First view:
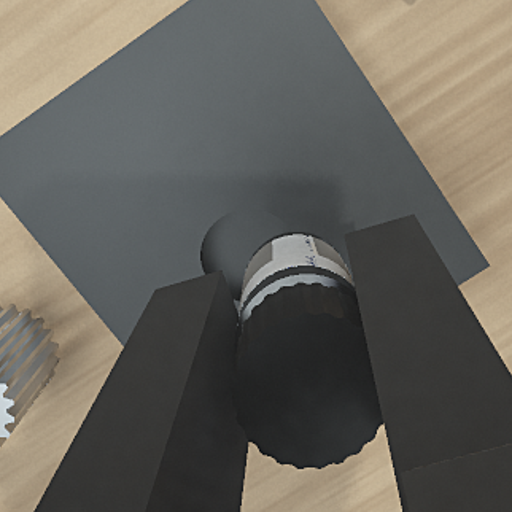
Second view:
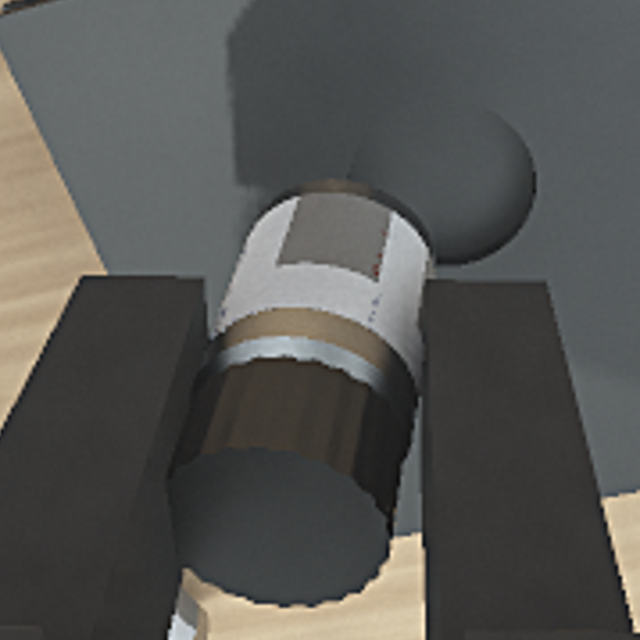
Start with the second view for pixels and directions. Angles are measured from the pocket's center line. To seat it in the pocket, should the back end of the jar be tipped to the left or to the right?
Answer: right
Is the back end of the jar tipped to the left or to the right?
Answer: left
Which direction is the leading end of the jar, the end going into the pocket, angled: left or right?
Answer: right
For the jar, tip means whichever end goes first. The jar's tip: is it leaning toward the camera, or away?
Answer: toward
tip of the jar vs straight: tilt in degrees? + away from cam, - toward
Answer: -6°
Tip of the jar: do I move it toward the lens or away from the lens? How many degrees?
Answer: Away from the lens, 6°
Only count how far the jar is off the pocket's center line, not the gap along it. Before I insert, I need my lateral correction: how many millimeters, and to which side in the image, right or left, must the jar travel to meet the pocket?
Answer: 12 mm, right
